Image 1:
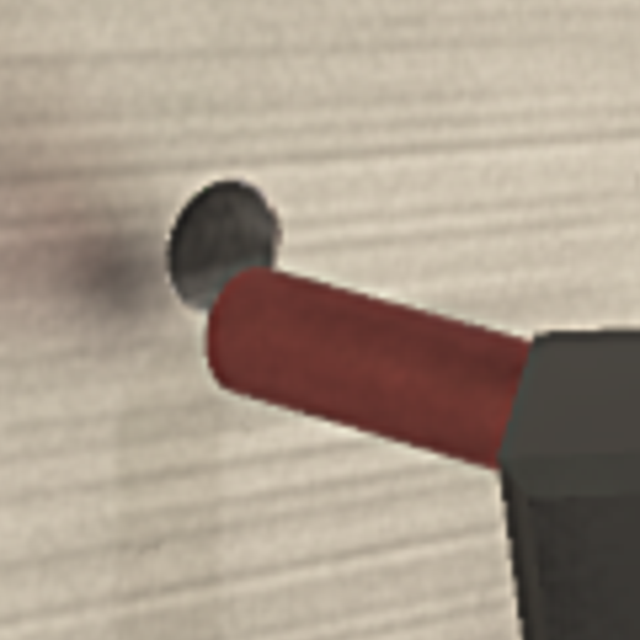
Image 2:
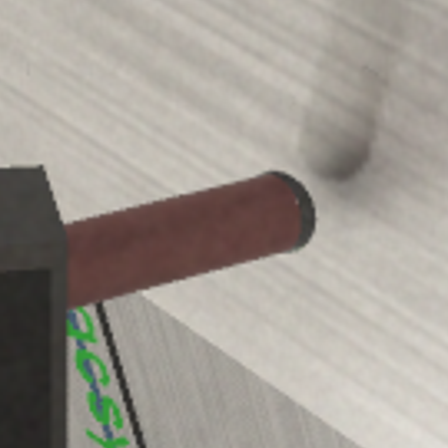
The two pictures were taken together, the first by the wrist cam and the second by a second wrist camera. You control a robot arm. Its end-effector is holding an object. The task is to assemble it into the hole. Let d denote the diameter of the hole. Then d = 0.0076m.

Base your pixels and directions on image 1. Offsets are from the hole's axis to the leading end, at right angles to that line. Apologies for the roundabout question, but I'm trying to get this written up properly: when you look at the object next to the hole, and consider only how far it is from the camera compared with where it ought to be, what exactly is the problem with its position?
It's too close to the camera
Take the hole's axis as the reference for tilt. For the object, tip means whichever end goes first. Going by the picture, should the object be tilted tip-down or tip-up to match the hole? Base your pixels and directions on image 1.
tip-up
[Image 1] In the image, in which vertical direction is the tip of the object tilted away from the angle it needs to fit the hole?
Down
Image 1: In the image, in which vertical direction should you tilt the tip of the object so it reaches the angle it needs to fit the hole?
Up
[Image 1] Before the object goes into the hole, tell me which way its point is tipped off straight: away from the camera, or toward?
Toward
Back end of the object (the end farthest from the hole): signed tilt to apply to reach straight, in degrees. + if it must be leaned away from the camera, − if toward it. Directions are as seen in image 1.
-9°
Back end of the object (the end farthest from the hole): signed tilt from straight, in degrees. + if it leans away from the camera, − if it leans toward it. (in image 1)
9°
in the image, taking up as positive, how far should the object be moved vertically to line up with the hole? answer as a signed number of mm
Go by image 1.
+3.8 mm
